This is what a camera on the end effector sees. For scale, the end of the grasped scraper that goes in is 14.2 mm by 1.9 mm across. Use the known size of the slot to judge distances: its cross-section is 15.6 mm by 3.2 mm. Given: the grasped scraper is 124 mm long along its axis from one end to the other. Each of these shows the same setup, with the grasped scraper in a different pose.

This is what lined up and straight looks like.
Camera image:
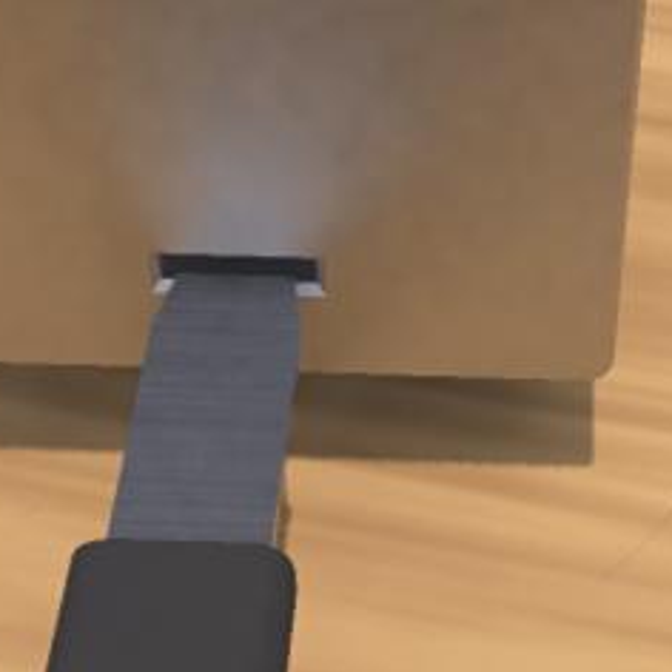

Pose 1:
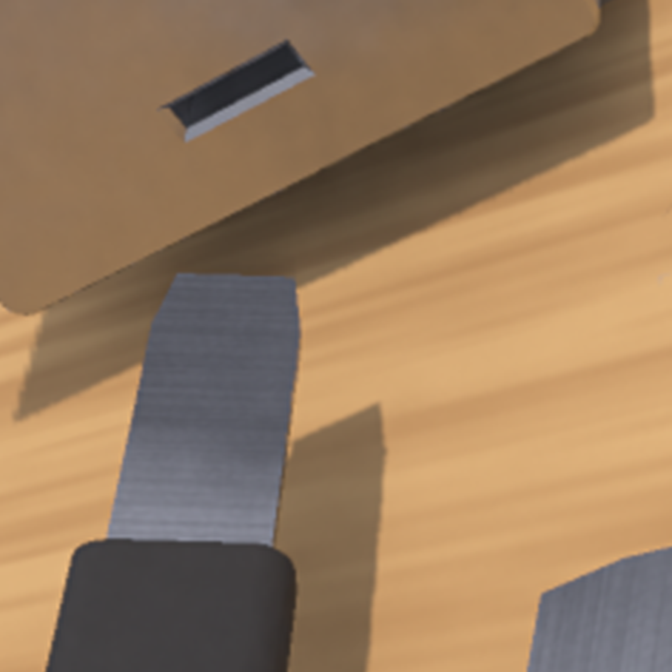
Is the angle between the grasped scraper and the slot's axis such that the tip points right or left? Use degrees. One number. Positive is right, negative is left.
0

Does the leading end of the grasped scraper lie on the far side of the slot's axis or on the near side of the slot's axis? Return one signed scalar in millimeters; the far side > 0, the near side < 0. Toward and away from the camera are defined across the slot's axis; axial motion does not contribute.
3.2

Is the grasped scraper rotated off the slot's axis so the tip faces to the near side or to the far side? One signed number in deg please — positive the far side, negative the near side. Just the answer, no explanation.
0
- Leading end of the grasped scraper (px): (236, 279)
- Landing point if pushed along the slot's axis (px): (263, 124)

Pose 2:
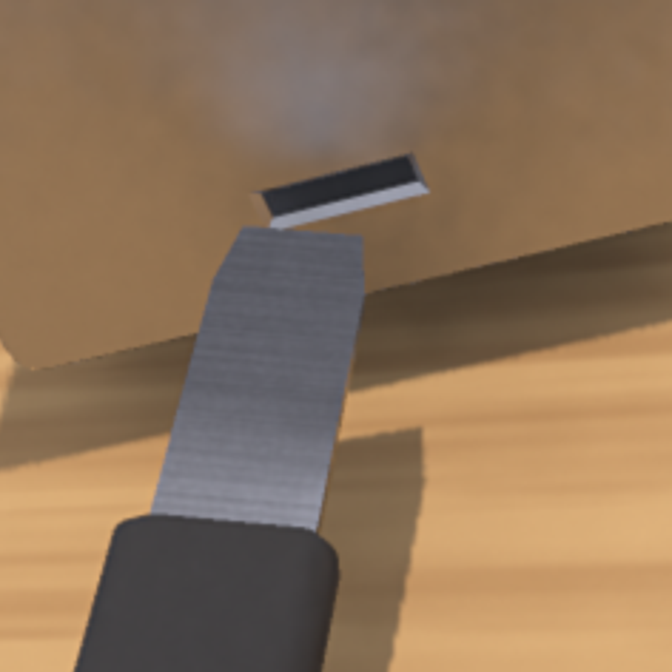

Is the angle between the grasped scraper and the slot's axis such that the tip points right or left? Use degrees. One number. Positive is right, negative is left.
4

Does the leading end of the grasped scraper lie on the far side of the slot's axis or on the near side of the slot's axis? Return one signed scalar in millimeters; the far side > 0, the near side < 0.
-0.1

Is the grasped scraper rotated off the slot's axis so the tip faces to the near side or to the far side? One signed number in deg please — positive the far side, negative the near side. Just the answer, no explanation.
-6
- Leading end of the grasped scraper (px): (302, 234)
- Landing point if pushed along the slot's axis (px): (309, 187)

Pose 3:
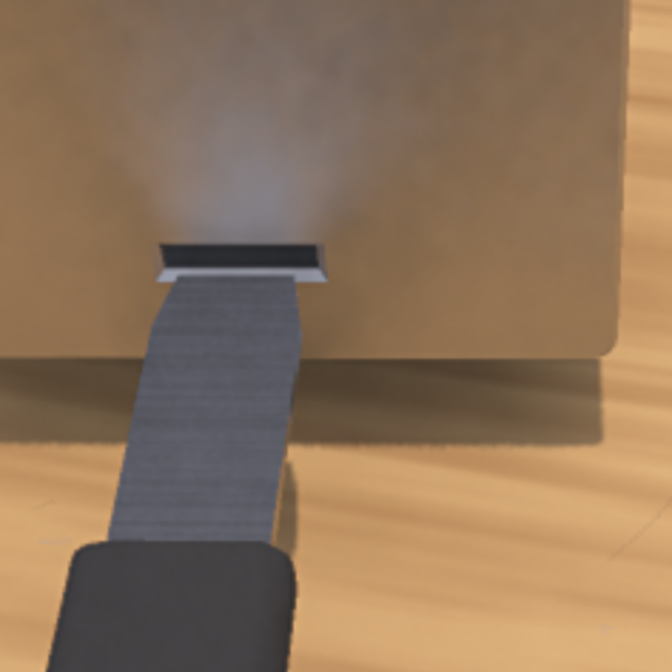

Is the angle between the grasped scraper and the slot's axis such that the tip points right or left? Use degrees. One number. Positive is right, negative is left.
0

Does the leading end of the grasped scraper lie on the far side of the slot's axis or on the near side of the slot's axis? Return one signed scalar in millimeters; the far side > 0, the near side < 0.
0.0

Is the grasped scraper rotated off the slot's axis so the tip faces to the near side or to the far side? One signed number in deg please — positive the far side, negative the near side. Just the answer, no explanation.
0
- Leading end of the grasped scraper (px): (236, 279)
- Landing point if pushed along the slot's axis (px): (239, 262)

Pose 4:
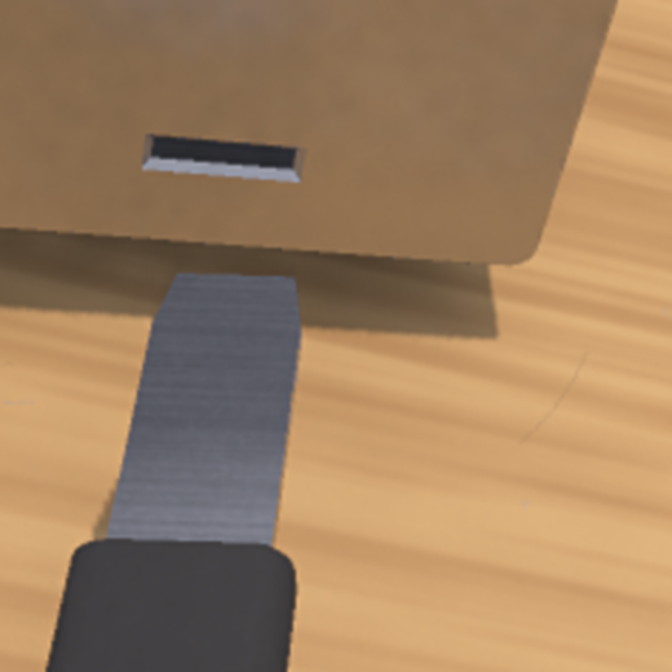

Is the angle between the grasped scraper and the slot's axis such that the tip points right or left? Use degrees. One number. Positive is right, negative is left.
9

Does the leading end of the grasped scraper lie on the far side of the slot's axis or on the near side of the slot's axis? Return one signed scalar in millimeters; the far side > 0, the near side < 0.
-6.5

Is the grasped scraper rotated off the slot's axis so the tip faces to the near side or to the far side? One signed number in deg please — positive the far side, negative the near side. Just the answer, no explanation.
5
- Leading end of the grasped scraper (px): (236, 279)
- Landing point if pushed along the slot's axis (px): (226, 111)

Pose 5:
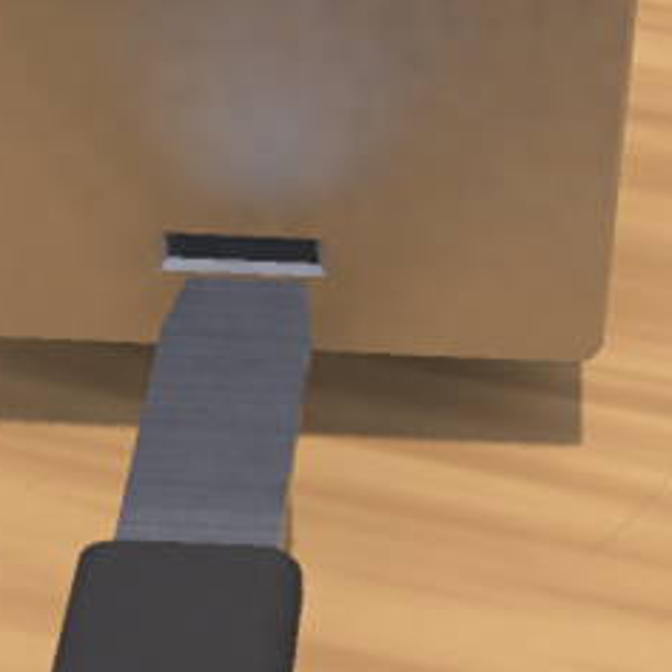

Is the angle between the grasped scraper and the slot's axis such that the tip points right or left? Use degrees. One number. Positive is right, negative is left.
0

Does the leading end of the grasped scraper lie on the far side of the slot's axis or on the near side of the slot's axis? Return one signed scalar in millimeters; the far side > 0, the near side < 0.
-3.1

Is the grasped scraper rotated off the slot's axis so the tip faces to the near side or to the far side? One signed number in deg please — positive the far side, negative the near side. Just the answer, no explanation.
0
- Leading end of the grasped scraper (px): (246, 282)
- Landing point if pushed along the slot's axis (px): (255, 232)

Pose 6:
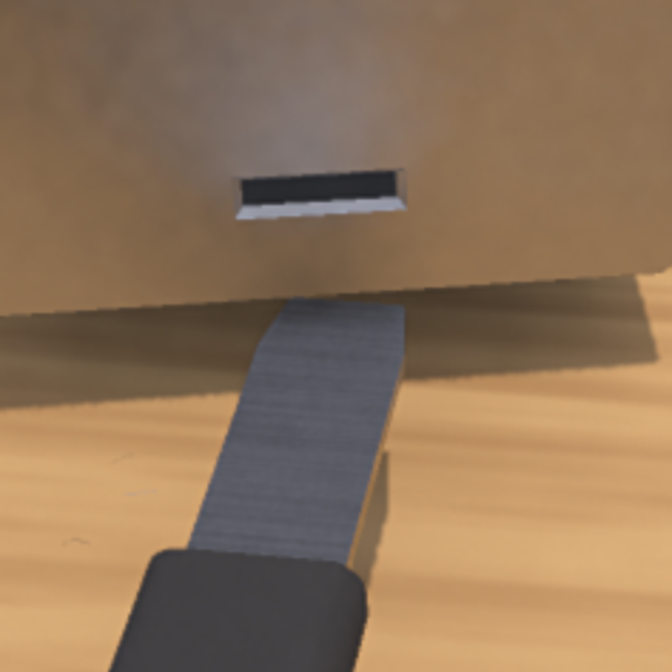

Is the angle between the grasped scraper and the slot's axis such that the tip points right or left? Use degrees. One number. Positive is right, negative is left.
16

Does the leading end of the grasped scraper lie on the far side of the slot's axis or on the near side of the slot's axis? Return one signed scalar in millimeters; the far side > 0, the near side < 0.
6.8

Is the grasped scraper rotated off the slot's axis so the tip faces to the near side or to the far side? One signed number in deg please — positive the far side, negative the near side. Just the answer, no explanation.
1
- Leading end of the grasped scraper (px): (347, 305)
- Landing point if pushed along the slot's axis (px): (340, 247)

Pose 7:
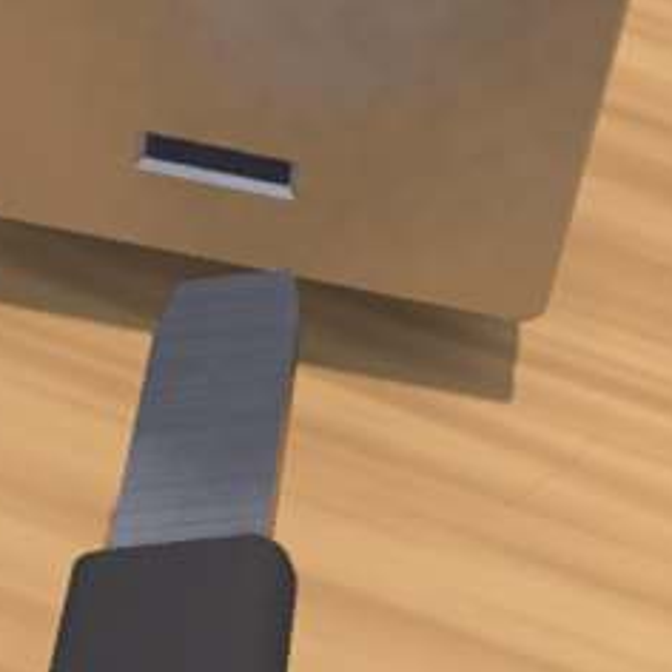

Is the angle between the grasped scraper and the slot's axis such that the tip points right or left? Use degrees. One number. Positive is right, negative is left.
-4

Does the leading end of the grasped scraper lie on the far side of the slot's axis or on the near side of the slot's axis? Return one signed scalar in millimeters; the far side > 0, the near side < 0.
-2.4
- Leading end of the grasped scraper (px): (236, 279)
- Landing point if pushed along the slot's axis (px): (268, 163)
